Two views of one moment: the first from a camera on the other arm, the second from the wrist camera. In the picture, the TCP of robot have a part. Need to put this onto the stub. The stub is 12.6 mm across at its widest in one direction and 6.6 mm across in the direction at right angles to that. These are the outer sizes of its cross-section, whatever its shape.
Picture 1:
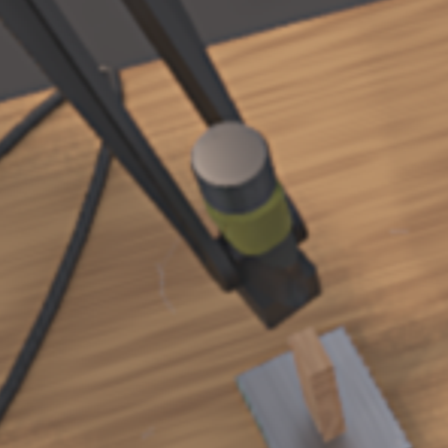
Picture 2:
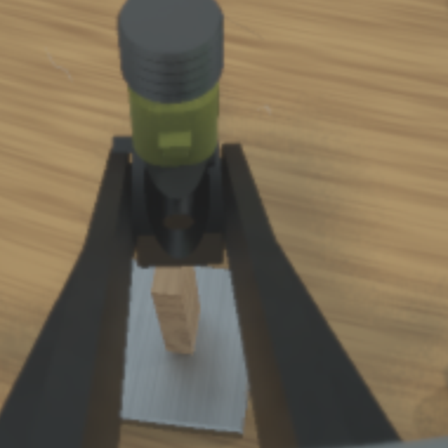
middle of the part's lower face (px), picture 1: x=269, y=280
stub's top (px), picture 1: x=310, y=350
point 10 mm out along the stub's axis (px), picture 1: x=305, y=330
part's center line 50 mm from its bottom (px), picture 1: x=230, y=158
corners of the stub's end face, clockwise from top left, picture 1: x=287, y=337, x=311, y=326, x=333, y=365, x=309, y=376
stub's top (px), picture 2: x=171, y=267
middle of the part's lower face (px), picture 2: x=178, y=217
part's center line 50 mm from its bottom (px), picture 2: x=170, y=23
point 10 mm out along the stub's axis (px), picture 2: x=166, y=246
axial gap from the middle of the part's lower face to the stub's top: 30.6 mm
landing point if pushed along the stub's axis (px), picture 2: x=189, y=284
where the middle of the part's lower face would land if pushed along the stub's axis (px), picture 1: x=287, y=347

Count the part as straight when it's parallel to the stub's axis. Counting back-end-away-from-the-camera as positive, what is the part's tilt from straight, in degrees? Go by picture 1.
-5 degrees

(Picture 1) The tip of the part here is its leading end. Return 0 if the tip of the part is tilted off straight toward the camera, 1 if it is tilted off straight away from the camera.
1

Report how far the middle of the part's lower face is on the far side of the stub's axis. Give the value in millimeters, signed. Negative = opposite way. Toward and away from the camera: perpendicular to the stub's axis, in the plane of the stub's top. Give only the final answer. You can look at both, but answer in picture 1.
2.6

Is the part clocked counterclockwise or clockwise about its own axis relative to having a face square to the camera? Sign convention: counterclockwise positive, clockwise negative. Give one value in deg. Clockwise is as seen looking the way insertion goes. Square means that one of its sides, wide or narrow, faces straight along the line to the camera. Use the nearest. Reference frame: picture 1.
20

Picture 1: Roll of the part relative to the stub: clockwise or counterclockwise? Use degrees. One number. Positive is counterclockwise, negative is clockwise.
11

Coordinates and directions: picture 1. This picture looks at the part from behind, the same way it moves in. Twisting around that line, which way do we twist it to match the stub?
Clockwise.

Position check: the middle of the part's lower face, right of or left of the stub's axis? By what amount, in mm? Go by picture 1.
left, 5.2 mm

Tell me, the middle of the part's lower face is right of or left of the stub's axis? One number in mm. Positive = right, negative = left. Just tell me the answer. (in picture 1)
-5.2

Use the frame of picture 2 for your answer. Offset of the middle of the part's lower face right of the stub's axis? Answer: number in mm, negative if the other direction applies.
3.2
